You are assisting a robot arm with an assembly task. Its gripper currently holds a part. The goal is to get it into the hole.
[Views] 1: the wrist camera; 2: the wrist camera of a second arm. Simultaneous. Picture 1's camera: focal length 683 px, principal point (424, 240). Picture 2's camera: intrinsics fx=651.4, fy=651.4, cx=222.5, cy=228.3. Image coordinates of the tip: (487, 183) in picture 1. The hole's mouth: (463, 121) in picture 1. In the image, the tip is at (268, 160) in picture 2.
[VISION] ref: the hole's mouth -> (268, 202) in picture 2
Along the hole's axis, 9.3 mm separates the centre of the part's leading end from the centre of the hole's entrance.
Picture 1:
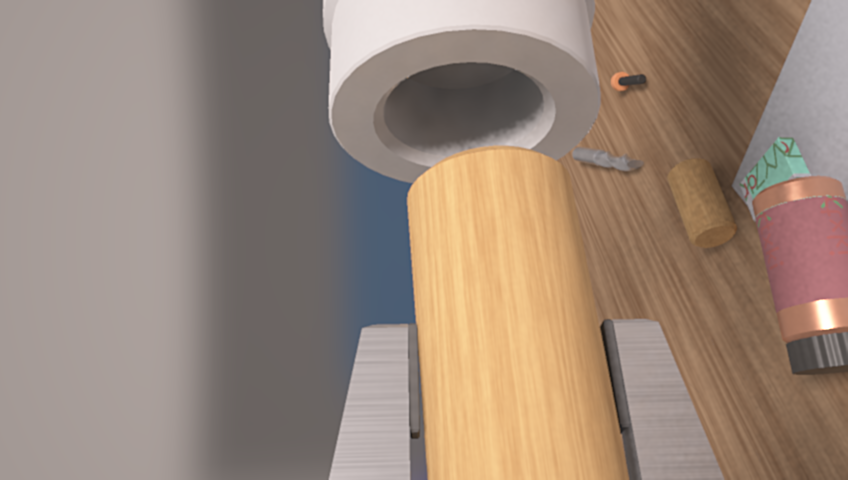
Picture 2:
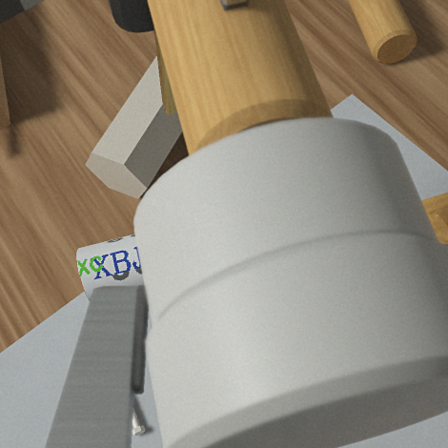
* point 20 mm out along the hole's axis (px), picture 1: (471, 240)
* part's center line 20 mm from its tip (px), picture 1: (503, 308)
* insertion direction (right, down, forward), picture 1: [-0.03, -0.90, 0.43]
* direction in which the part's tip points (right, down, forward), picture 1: [-0.07, -0.90, 0.43]
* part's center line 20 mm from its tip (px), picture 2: (237, 71)
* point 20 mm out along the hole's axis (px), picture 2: (236, 99)
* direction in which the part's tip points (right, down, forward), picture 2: [0.24, 0.84, -0.49]
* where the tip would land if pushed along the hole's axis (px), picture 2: (283, 209)
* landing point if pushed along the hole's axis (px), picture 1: (483, 131)
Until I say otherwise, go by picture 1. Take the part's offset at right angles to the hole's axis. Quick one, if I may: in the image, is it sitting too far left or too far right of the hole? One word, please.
right
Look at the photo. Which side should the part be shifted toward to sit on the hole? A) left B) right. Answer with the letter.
A
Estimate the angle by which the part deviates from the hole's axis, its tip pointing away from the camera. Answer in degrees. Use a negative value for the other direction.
0
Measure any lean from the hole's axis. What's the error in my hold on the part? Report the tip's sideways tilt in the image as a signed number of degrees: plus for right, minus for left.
-3°
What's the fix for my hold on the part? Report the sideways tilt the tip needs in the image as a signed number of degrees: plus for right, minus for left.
3°
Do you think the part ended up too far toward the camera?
No
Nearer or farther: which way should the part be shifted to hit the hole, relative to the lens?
Nearer
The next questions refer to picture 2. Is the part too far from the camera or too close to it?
Too far from the camera, by 3.7 mm.
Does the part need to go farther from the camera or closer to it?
Closer to the camera, by 3.7 mm.
